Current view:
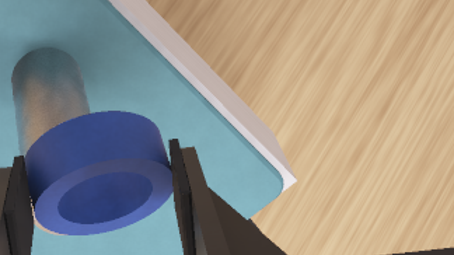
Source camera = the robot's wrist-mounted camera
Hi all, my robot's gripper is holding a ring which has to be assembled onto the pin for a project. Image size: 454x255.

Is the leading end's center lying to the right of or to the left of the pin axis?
right

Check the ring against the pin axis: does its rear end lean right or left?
right

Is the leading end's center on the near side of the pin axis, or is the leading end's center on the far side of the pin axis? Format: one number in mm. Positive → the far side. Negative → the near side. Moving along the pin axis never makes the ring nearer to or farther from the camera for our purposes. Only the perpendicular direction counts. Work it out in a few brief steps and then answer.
Leading end at (92, 152), pin at (69, 208)
Gap along the axis ≈ 4.8 mm
Pushed straight on, it lands at (88, 136)
Its miss has a component of 67.2 px to the near side
Scale that way ≈ 5.02 px/mm
Offset = 67.2 / 5.02 = 13.4 mm
Answer: -13.4

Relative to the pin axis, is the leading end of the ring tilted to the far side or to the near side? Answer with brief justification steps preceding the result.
Leading end at (92, 152)
10 mm back along its center line: (107, 206)
If it were straight, that would be at (100, 188)
The difference has a component of 22.8 px to the far side
At about 5.36 px/mm, that's 22.8 / 5.36 = 4.3 mm
Its rear end leans asin(4.3 / 10) = 25° that way, so its leading end points to the near side
Answer: near side

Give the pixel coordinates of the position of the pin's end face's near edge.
(63, 183)

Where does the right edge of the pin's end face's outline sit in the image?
(99, 202)

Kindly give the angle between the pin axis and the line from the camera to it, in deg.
36

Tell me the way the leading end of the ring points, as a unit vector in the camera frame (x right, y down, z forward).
[-0.25, -0.86, 0.45]

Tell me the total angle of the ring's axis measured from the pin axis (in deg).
25
